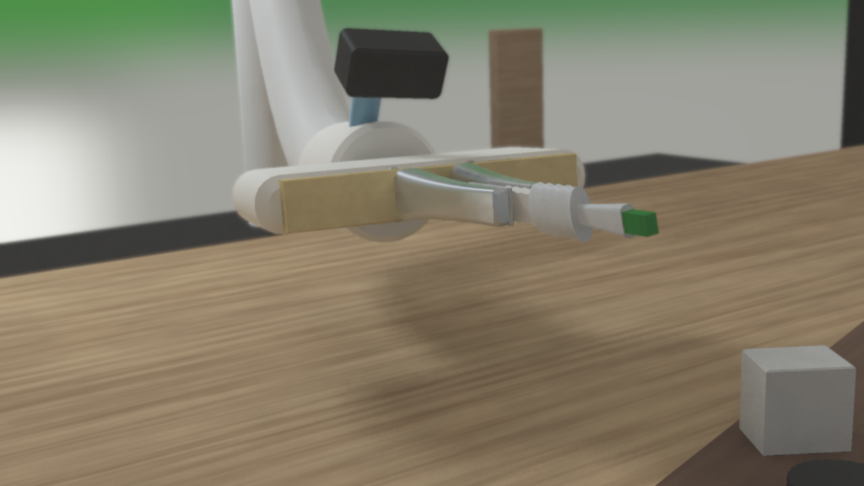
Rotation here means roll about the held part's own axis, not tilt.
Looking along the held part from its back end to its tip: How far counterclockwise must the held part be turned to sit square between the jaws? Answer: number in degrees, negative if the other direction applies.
8
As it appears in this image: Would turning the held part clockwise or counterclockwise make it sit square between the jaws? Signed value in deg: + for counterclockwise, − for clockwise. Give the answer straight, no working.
-8
